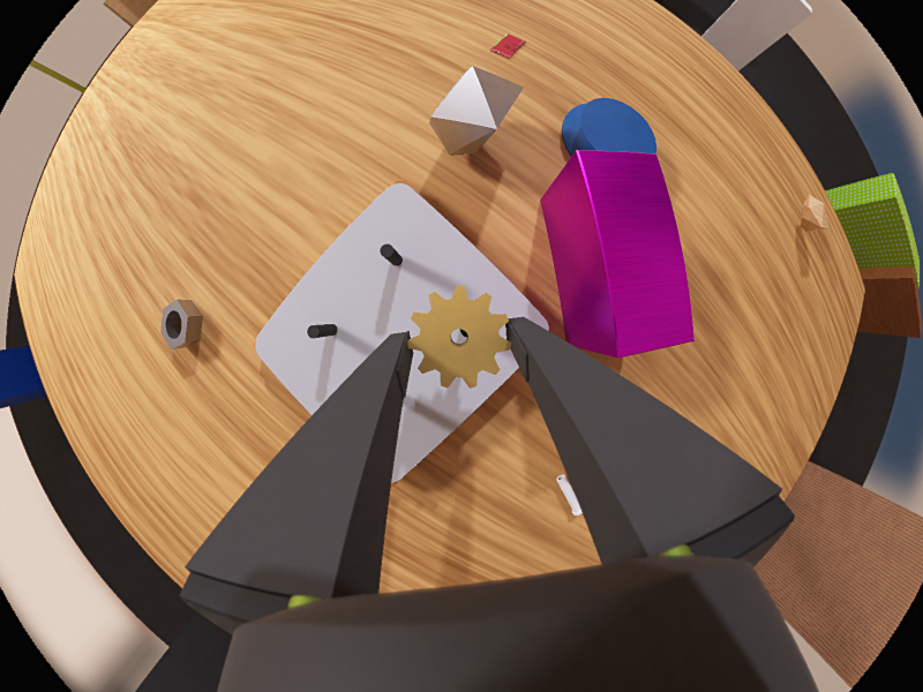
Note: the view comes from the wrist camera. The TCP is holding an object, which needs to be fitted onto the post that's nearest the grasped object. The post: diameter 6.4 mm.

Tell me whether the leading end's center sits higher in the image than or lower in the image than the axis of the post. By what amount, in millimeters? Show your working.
Leading end at (459, 335), post at (467, 330)
Gap along the axis ≈ 8.1 mm
Pushed straight on, it lands at (459, 334)
Its miss has a component of 4.1 px down in the image
Scale that way ≈ 2.26 px/mm
Offset = 4.1 / 2.26 = 1.8 mm
Answer: 1.8 mm lower

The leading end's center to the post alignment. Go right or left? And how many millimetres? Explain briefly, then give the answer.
Leading end at (459, 335), post at (467, 330)
Gap along the axis ≈ 8.1 mm
Pushed straight on, it lands at (459, 334)
Its miss has a component of 8.4 px left
Scale that way ≈ 2.26 px/mm
Offset = 8.4 / 2.26 = 3.7 mm
Answer: 3.7 mm right
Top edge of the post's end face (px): (467, 323)
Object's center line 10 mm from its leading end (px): (459, 337)
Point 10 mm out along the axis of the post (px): (468, 331)
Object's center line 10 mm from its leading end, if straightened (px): (459, 336)
